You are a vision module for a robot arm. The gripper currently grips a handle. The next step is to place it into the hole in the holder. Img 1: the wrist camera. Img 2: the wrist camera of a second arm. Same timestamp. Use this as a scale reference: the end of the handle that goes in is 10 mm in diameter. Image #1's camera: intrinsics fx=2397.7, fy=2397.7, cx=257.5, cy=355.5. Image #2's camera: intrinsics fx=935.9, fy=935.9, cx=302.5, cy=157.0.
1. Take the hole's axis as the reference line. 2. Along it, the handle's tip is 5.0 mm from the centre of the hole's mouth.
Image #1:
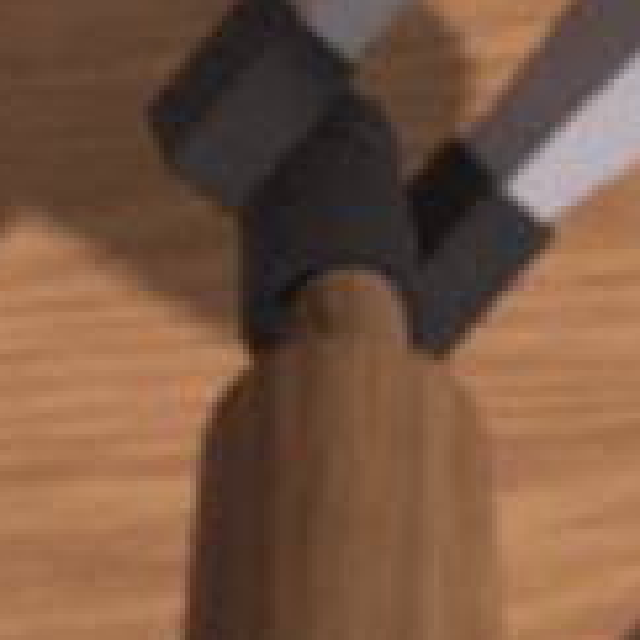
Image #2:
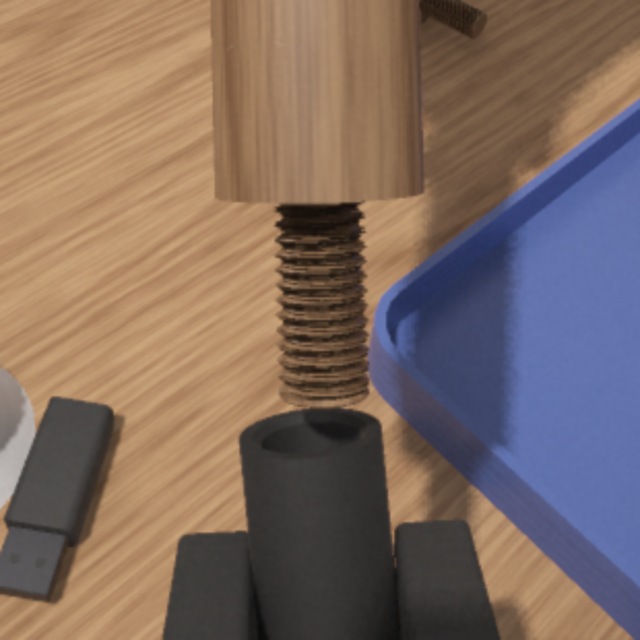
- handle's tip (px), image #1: [347, 318]
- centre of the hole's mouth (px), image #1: [332, 327]
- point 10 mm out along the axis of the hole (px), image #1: [338, 392]
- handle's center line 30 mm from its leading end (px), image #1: [344, 526]
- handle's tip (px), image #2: [324, 395]
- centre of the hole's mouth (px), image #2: [310, 431]
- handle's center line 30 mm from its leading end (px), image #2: [317, 113]
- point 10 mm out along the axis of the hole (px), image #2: [301, 342]
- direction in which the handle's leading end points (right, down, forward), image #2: [0.03, 1.00, 0.04]
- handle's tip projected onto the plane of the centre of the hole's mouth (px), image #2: [328, 441]
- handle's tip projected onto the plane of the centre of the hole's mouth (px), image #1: [344, 287]
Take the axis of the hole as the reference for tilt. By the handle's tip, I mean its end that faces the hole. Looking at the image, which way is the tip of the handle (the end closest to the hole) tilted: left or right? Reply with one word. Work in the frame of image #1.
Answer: right
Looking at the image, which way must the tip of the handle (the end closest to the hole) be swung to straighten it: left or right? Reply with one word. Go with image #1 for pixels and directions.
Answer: left
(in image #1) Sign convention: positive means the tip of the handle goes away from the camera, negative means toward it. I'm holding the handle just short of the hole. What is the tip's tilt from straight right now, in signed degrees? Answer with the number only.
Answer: 2
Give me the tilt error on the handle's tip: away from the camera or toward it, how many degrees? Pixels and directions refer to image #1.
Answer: Away from the camera, 2°
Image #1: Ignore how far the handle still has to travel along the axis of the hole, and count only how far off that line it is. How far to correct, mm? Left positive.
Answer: 1.3 mm
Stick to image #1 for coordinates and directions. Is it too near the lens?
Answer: Yes
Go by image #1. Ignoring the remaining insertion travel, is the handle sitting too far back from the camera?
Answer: No.
